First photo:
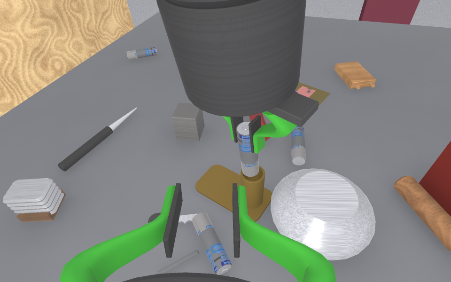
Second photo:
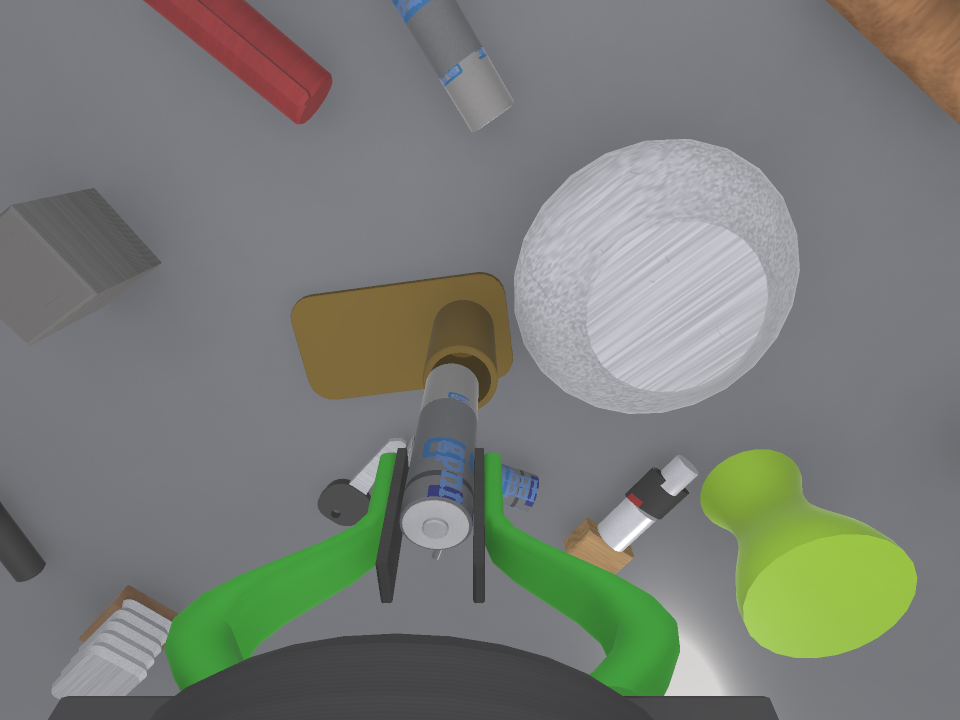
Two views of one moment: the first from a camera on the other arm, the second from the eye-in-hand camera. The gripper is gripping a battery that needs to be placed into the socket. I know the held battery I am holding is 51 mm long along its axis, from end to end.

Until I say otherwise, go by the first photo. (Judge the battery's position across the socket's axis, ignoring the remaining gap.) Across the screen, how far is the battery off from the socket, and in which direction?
1.7 mm to the left

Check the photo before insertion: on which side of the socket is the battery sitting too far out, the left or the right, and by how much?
The left, 1.7 mm

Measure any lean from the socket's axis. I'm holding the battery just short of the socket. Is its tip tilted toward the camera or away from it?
Away from the camera.

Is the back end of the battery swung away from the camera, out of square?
No

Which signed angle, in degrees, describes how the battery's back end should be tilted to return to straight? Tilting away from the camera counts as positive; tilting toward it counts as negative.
+3°

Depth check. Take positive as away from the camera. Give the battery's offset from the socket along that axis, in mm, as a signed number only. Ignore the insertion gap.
+1.1

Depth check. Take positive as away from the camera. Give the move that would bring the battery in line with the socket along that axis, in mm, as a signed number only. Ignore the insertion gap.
-1.1

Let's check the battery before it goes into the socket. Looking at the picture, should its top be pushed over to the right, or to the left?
Right

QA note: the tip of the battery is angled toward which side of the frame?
Right

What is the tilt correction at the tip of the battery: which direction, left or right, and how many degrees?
Left, 5°
